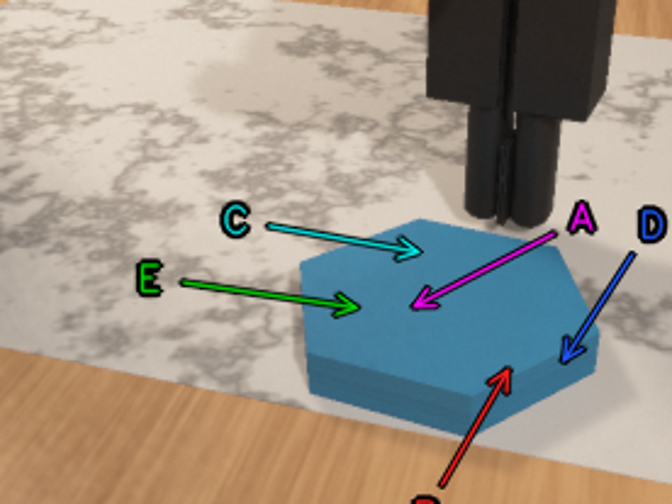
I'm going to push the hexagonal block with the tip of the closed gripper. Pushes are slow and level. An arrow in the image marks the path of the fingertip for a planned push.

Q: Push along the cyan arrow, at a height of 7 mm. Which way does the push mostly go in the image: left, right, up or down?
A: right

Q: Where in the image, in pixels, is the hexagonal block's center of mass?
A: (441, 315)

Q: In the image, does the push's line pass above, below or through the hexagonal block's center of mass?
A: Above it

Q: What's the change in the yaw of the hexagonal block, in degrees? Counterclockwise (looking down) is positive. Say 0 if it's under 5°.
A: -21
